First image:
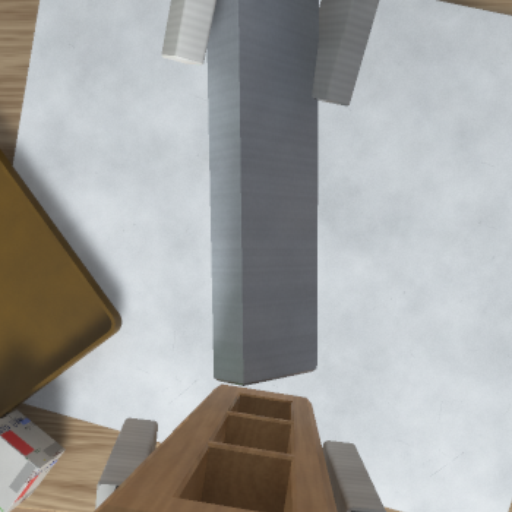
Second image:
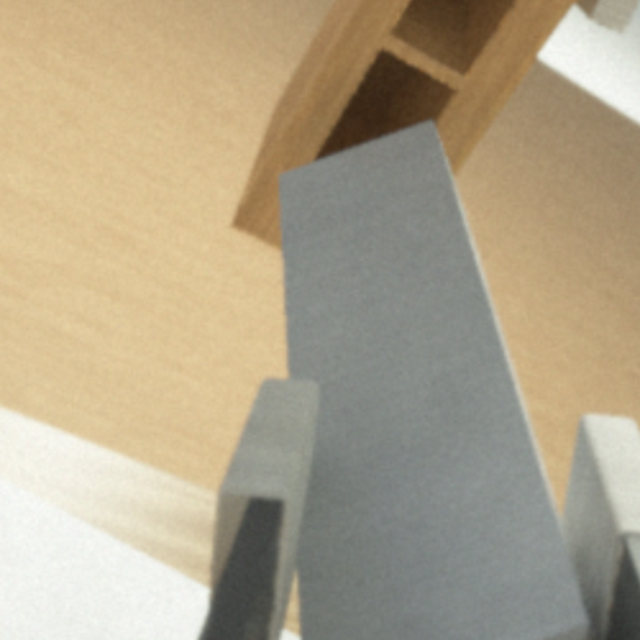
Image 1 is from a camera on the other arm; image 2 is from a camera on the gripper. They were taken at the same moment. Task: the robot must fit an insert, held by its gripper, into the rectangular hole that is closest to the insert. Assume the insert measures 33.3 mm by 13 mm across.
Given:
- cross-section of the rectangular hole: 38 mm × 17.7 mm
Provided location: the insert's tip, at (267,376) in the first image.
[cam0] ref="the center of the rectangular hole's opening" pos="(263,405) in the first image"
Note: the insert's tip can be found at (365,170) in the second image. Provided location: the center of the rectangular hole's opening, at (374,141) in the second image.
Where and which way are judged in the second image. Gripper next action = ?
Swing the insert's back end 10° to the left, pivoting on its tip. Twist it 41° anticlockwise, as seen from its back end. Move the insert 2.5 mm toward the viewer. Then slide it straight in.

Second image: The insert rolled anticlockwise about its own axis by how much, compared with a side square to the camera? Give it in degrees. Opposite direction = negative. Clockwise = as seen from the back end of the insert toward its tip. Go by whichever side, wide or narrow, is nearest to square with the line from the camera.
11

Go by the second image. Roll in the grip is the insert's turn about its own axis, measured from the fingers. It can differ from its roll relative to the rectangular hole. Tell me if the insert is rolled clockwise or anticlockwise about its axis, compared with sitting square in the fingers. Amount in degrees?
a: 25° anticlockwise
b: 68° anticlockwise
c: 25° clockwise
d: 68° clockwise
a
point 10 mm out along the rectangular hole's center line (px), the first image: (268,373)
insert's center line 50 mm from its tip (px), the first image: (266,214)
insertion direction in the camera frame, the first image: [-0.15, 0.99, 0.07]
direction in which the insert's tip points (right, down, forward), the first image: [0.01, 0.99, 0.15]
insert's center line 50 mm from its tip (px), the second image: (391,312)
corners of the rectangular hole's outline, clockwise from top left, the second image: (381,48), (455,91), (368,224), (297,188)
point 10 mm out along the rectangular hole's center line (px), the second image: (370,163)
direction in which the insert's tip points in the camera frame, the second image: [-0.16, -0.55, 0.82]
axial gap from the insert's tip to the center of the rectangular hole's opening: 9.0 mm
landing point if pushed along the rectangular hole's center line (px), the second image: (369,150)
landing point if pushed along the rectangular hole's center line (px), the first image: (262,404)
